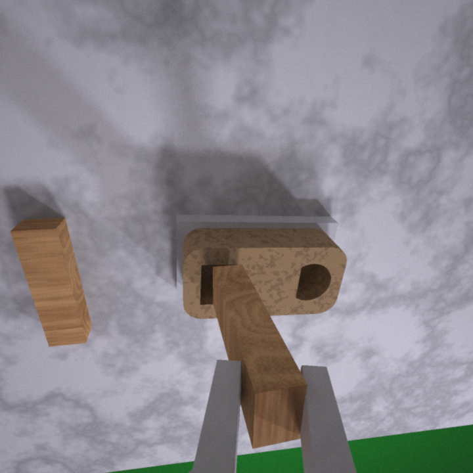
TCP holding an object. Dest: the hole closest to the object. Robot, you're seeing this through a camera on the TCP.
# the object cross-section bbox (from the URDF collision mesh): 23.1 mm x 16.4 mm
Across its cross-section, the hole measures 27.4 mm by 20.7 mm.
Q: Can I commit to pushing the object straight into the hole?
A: No. Swing the object's rear end 4° left and 5° away from the camera, pivoting on its leading end. Twist it 3° clockwise, as seen from its rear end. Shift the object 5.0 mm left and 3.8 mm away from the camera. Then push it straight in.
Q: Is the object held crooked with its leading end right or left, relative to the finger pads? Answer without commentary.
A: left
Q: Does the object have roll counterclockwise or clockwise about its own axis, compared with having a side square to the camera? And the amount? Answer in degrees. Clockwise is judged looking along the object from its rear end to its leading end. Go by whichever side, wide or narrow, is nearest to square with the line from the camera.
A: 19° clockwise
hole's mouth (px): (218, 285)
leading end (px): (227, 284)
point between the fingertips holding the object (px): (269, 380)
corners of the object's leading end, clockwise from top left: (212, 266), (242, 264), (241, 300), (213, 303)
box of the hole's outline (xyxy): [199, 264, 238, 304]
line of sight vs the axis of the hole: 35°
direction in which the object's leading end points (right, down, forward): [-0.22, -0.35, 0.91]
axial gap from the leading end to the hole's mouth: 6.4 mm
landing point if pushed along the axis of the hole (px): (226, 277)
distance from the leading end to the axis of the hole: 6.3 mm
